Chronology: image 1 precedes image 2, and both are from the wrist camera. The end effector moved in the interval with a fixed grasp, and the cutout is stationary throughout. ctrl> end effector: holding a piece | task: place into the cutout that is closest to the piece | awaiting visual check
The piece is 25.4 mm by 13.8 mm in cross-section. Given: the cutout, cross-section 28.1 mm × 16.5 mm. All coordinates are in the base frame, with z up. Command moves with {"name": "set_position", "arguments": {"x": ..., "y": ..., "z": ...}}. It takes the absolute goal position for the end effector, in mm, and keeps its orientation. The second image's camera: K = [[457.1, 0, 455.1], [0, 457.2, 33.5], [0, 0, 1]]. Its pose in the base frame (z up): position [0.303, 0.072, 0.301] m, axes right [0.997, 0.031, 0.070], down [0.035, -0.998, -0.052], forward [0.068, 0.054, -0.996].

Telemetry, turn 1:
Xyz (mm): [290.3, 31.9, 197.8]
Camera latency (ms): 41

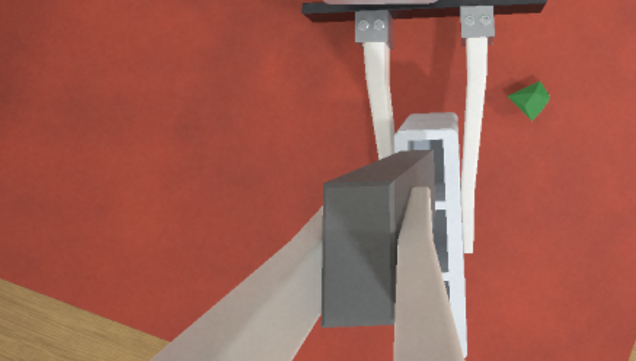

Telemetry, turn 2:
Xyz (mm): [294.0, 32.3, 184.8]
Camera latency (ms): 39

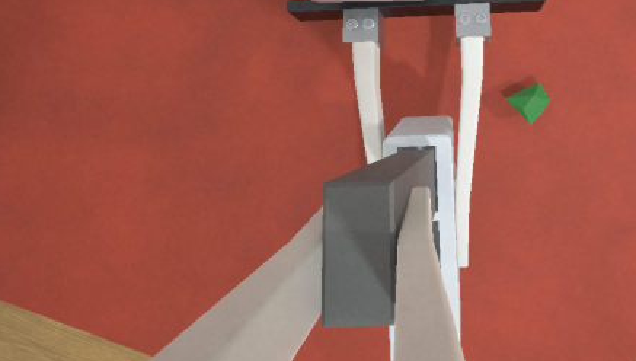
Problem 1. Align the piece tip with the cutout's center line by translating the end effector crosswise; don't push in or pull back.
{"name": "set_position", "arguments": {"x": 293.5, "y": 32.3, "z": 184.8}}

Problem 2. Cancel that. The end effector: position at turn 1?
[290.3, 31.9, 197.8]

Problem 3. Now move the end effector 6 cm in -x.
{"name": "set_position", "arguments": {"x": 234.0, "y": 32.3, "z": 184.8}}
